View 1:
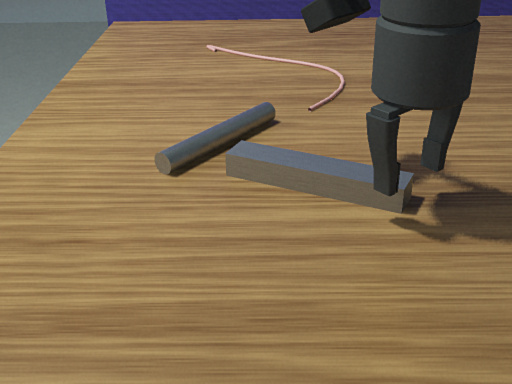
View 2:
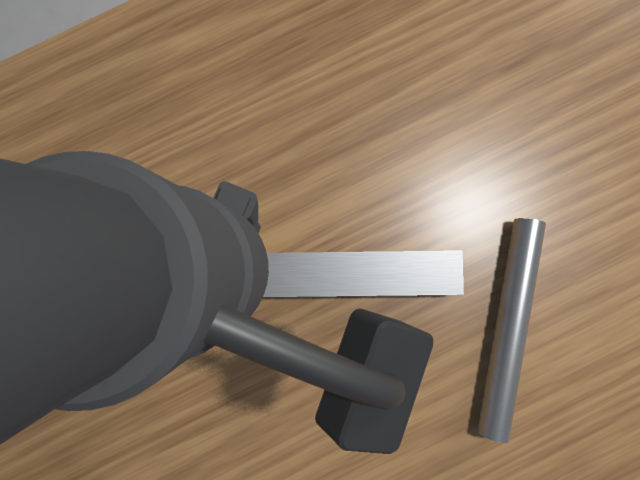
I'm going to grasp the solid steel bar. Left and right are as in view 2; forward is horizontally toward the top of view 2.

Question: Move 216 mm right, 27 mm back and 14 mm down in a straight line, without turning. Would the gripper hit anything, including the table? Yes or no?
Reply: Yes
